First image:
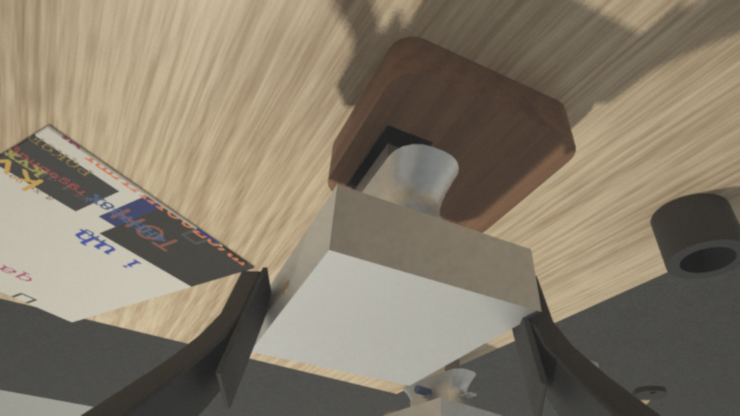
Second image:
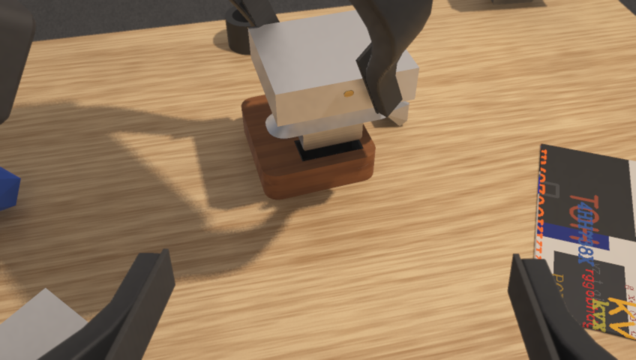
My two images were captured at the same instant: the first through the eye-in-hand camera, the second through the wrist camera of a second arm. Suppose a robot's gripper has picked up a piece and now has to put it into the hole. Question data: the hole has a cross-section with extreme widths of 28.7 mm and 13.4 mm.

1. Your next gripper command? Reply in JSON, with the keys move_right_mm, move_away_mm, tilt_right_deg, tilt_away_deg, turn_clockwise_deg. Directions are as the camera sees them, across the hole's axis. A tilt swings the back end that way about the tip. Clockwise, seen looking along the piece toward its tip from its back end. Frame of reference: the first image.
{"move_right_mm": 0.0, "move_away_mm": -0.1, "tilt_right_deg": 0, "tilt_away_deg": 0, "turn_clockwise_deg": 0}
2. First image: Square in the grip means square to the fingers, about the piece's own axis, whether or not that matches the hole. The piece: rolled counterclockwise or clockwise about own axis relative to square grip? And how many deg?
29 deg clockwise
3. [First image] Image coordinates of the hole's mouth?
(386, 165)
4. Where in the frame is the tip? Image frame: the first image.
(386, 178)
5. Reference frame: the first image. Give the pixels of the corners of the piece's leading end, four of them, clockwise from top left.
(388, 143), (427, 158), (384, 208), (349, 196)
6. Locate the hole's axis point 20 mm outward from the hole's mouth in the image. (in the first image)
(384, 218)
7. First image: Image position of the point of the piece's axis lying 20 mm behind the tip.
(383, 233)
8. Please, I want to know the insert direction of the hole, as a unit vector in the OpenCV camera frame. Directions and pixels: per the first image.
[0.05, -0.79, 0.61]
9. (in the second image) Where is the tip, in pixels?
(328, 136)
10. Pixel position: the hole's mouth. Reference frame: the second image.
(328, 144)
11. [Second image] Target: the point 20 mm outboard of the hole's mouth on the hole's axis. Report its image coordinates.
(328, 111)
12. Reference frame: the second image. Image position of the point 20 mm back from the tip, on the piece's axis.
(329, 102)
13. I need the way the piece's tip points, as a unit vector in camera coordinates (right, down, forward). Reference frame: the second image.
[0.00, 0.69, 0.72]
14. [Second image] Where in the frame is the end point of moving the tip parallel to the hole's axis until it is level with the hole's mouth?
(328, 144)
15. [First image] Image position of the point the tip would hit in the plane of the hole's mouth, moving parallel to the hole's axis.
(386, 165)
